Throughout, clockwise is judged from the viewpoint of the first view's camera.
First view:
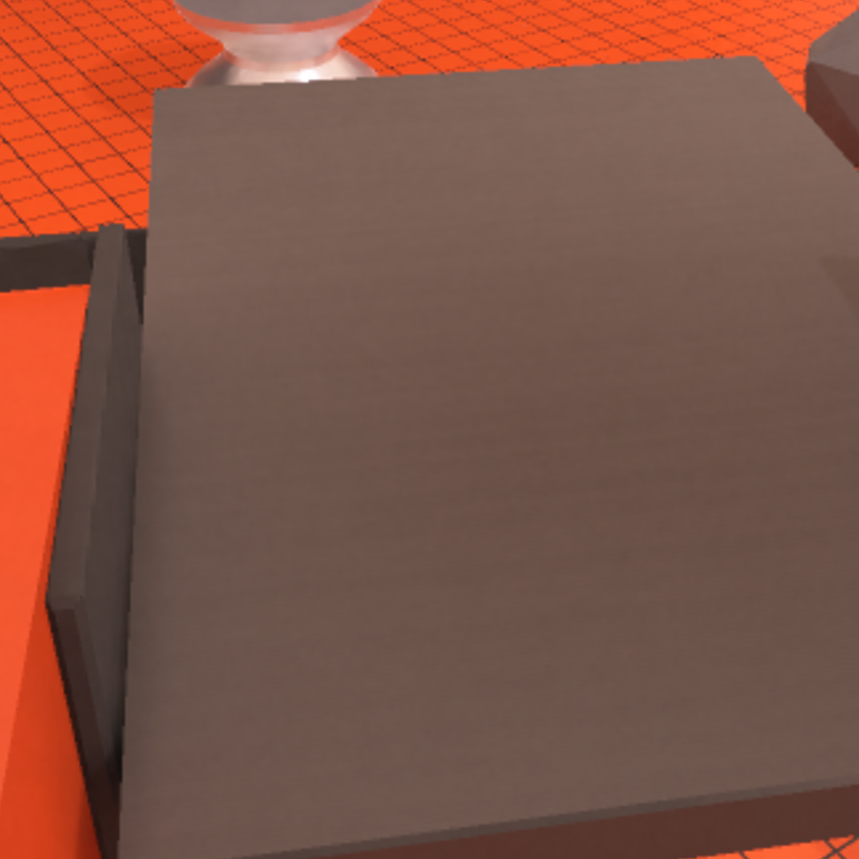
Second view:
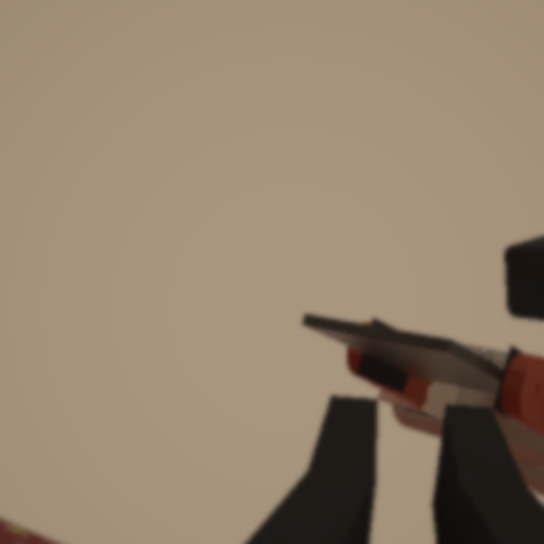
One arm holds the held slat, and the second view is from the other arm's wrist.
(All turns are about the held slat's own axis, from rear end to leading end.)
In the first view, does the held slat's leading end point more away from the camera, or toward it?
away
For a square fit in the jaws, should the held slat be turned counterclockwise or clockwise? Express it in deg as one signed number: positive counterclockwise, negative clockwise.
2
